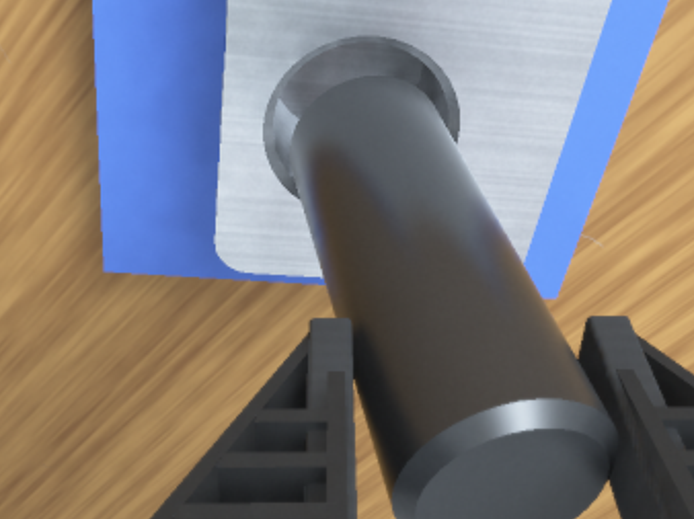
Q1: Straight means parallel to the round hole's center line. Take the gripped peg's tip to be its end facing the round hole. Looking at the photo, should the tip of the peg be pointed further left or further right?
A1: It should be pointed further right.
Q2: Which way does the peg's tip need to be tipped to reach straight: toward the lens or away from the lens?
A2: Away from the lens, by 4°.
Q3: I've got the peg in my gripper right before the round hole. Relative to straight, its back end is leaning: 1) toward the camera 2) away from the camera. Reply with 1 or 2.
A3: 2
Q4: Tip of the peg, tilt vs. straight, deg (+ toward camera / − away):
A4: 4°
